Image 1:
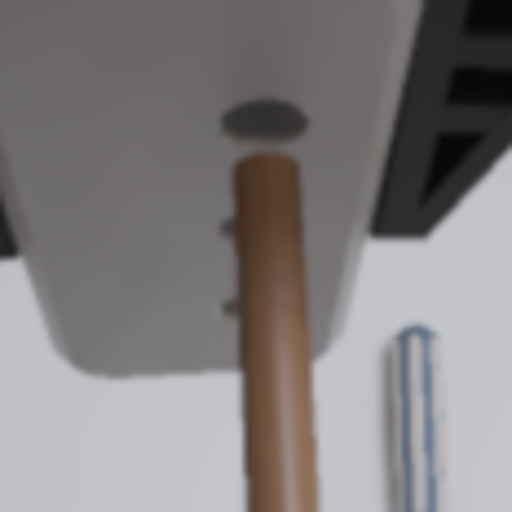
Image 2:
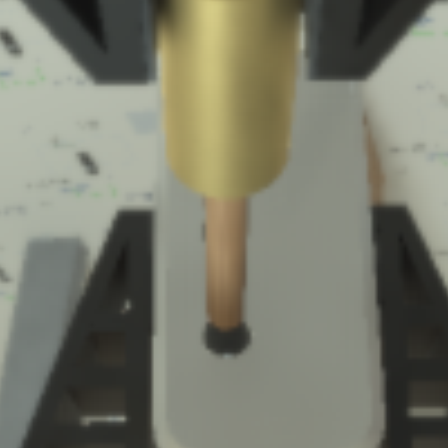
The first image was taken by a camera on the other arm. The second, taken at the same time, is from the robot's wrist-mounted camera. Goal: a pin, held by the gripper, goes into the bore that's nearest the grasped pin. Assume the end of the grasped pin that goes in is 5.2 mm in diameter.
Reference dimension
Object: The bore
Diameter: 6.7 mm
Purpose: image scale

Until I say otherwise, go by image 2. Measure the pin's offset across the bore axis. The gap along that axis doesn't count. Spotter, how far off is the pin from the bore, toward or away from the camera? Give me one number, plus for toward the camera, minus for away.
-2.2 mm
